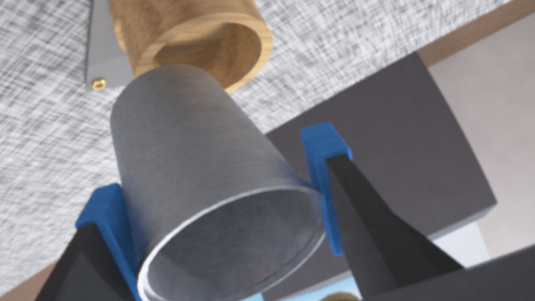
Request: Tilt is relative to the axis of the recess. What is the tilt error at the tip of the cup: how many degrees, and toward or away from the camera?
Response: 18° away from the camera
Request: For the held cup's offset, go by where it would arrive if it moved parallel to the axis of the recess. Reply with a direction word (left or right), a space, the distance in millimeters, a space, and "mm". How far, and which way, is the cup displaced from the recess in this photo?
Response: left 16.7 mm
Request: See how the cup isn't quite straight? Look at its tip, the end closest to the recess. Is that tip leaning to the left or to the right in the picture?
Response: Left
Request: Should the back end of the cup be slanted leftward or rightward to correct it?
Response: It should be slanted leftward.
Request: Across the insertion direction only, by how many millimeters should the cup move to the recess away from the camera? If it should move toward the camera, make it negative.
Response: +7.0 mm
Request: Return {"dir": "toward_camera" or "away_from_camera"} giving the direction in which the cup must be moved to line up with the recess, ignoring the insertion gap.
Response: {"dir": "away_from_camera"}
